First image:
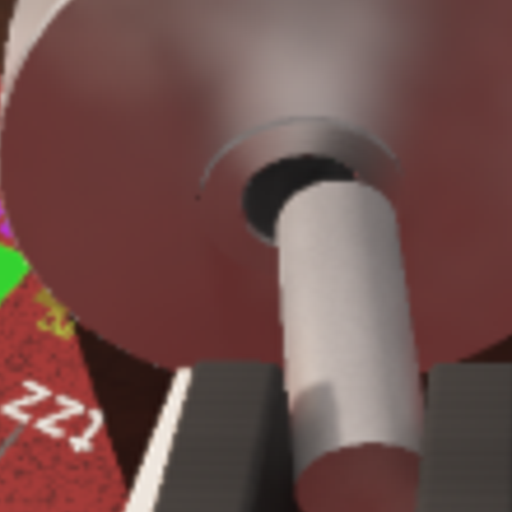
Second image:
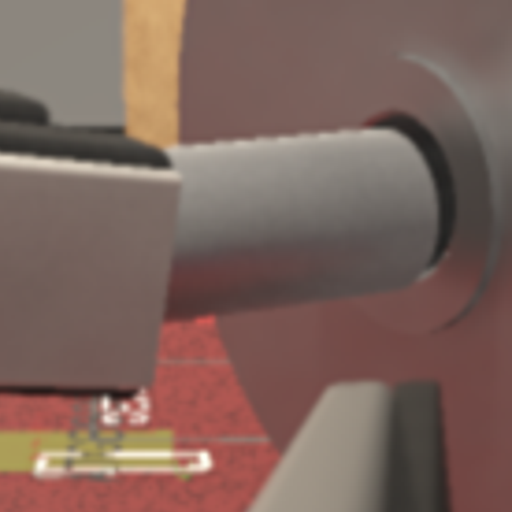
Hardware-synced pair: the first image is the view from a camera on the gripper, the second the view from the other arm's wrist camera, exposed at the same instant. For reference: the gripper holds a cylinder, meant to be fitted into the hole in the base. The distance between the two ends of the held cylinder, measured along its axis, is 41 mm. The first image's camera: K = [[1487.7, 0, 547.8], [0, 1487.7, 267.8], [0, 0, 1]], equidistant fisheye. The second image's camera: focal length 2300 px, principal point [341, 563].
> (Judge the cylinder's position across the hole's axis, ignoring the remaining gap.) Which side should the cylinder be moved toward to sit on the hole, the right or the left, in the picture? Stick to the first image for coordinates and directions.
left
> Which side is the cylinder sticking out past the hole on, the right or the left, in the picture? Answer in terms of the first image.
right
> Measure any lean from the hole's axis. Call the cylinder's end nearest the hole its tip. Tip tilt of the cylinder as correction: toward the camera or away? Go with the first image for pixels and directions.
As correction, the tip should be tilted 2° toward the camera.
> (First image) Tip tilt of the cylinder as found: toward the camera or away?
As found, the tip is tilted 2° away from the camera.
